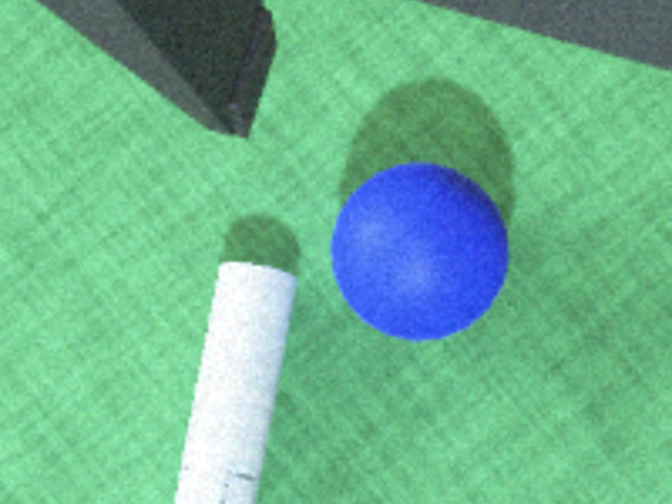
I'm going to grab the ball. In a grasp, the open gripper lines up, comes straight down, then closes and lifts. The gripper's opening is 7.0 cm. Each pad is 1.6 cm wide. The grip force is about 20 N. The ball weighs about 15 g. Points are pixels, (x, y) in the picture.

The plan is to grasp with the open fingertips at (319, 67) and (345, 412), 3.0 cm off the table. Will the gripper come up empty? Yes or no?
Yes
